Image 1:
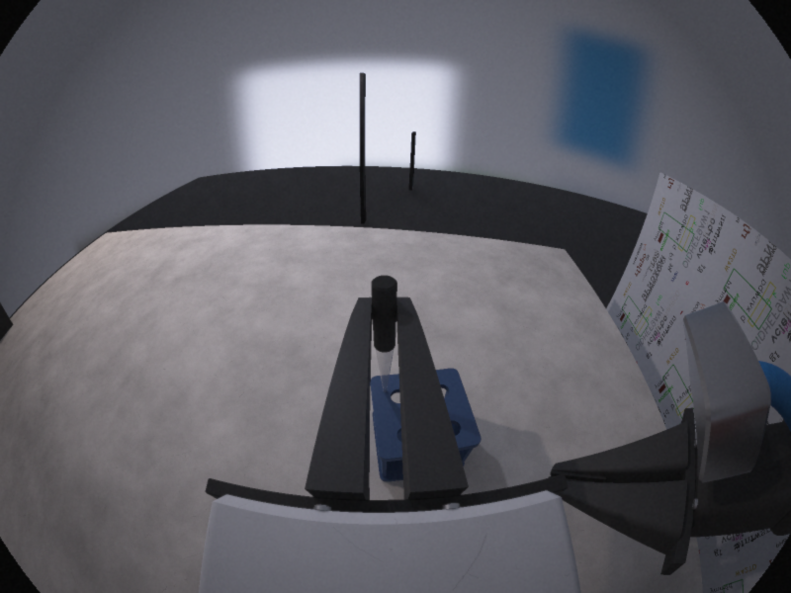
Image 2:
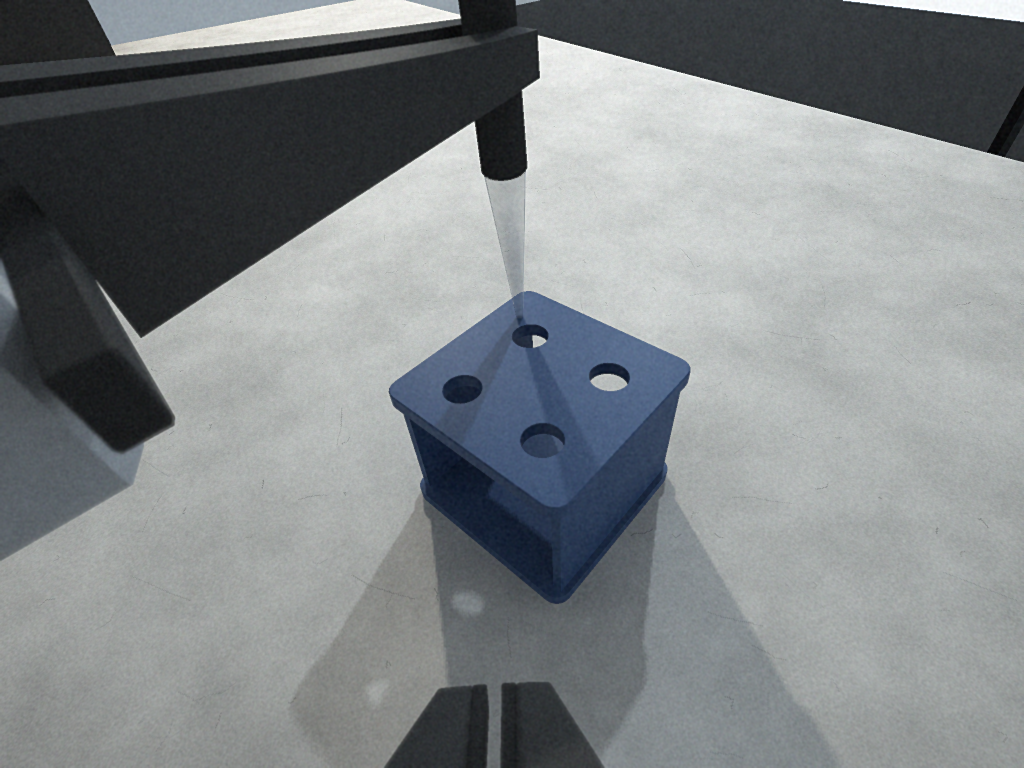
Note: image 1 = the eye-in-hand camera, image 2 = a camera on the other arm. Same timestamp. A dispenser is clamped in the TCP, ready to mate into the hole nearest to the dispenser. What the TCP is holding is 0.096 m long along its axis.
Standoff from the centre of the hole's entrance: 0.2 mm
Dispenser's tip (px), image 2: [519, 316]
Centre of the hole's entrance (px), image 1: [399, 396]
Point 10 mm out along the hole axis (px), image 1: [399, 388]
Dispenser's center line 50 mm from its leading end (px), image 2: [504, 172]
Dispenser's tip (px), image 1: [385, 390]
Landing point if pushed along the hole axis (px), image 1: [385, 391]
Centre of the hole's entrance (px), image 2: [530, 335]
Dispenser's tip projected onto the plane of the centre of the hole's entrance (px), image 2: [519, 317]
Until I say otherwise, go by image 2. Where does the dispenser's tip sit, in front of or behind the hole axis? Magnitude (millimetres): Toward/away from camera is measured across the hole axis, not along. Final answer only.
Behind, 10.4 mm
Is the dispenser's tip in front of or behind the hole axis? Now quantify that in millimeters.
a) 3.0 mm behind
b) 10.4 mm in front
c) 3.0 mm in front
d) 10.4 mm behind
d
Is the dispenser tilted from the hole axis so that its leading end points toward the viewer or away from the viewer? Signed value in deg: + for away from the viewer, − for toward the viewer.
+0.5
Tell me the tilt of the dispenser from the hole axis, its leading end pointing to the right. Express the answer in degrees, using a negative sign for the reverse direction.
+1.4
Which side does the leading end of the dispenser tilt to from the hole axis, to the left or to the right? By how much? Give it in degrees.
Right, 1.4°
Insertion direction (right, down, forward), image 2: [0.07, 0.71, 0.70]
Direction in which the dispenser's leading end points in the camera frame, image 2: [0.09, 0.70, 0.71]
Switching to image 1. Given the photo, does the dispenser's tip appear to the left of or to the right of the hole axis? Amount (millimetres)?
Left, 10.1 mm
